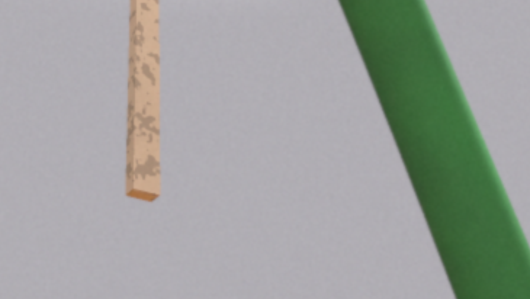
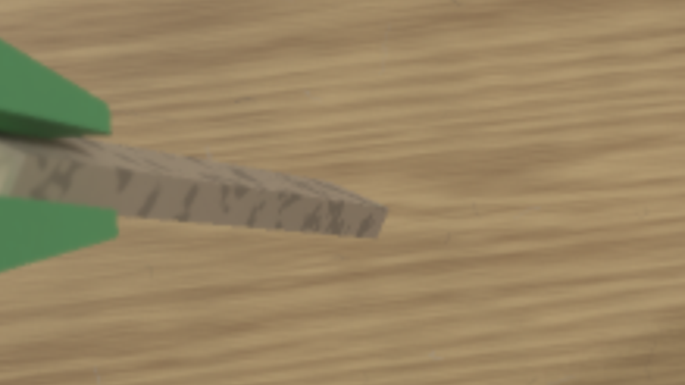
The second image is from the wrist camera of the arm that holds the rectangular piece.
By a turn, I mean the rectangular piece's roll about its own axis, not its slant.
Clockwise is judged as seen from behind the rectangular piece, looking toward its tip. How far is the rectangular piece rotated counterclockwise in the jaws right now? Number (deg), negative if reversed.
-27
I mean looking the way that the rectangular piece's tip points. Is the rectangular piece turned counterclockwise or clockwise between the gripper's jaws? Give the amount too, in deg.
clockwise, 27°
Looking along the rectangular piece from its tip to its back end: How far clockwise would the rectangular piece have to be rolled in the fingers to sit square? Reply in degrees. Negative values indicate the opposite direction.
27
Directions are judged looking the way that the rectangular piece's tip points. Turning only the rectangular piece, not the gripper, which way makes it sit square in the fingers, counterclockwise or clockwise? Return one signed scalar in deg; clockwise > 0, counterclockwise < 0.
-27
